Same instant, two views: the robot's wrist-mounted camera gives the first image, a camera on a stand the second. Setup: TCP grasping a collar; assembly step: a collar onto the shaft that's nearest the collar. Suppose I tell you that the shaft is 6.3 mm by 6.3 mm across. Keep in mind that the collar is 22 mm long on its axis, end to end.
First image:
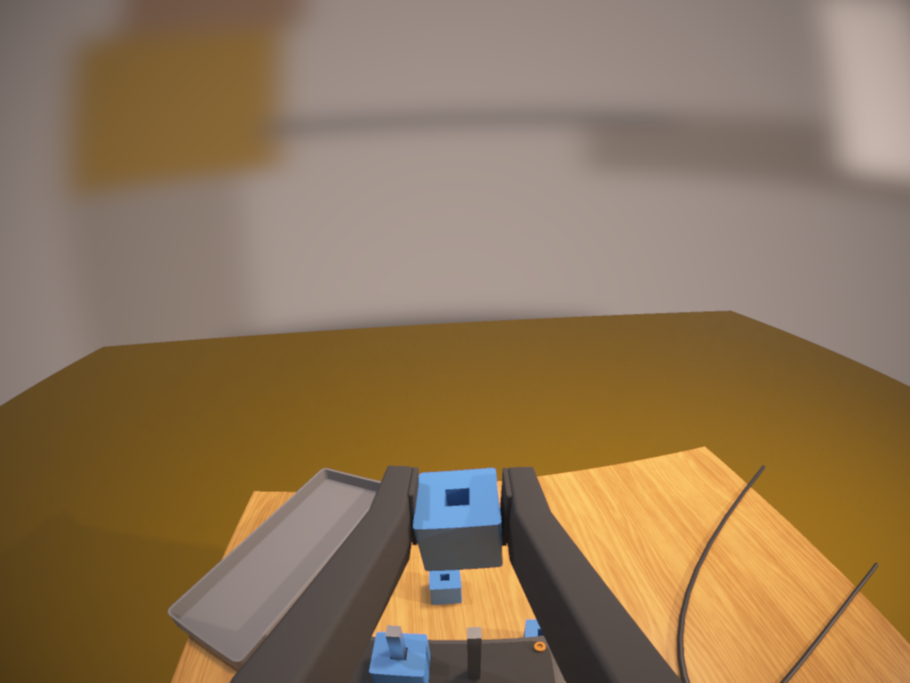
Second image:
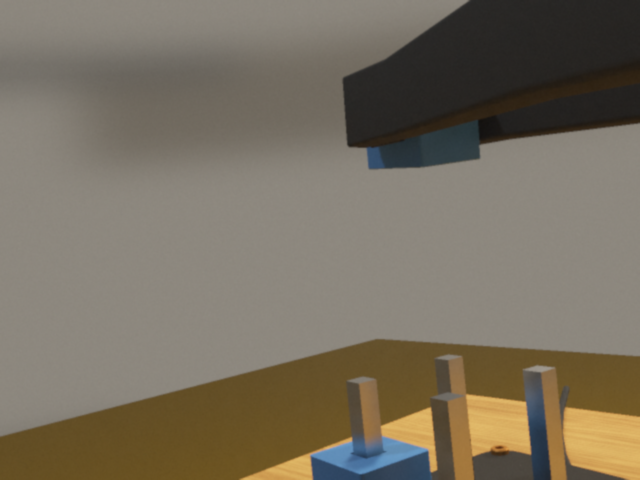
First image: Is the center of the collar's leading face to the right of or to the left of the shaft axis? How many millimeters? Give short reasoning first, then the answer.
Bottom at (463, 541), shaft at (474, 632)
Gap along the axis ≈ 61.9 mm
Pushed straight on, it lands at (465, 635)
Its miss has a component of 8.4 px to the left
Scale that way ≈ 2.3 px/mm
Offset = 8.4 / 2.3 = 3.7 mm
Answer: Left, 3.7 mm

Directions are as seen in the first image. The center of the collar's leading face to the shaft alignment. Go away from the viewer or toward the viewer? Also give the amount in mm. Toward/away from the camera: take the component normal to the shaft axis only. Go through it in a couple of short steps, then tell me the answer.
The first image: bottom at (463, 541), shaft at (474, 632)
The second image: bottom at (423, 164), shaft at (448, 357)
Let g be the gap along the axis, d the offset away from the first image's camera, and s the offset to the right in the first image
s ≈ -3.7 mm
In the first image it looks 32.2 mm out along the axis: 0.54 g + 0.84 d + 0.01 s = 32.2
In the second image it looks 60.1 mm out along the axis: 0.98 g + 0.14 d + 0.13 s = 60.1
Solving: g = 62.0 mm, d = -1.5 mm
Answer: Away, 1.5 mm

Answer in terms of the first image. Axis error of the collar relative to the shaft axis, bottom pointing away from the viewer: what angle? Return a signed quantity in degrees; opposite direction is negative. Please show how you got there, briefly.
If it were straight, the collar would be seen about 45° from end-on
It's seen about 40° from end-on
Its upper end leans 45 - 40 = 5° toward the viewer, so its bottom points away from the viewer
Answer: 5

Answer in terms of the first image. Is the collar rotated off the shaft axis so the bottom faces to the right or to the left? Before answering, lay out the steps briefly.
Bottom at (463, 541)
20 mm back along its center line: (457, 501)
If it were straight, that would be at (462, 496)
The difference has a component of 4.5 px to the left
At about 3.19 px/mm, that's 4.5 / 3.19 = 1.4 mm
Its upper end leans asin(1.4 / 20) = 4° that way, so its bottom points to the right
Answer: Right
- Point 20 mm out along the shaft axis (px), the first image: (474, 607)
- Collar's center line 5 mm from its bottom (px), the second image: (422, 148)
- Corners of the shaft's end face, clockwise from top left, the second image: (434, 358), (448, 354), (462, 356), (448, 360)
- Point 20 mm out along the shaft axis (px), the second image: (442, 295)
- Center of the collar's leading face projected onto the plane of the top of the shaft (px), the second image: (443, 359)
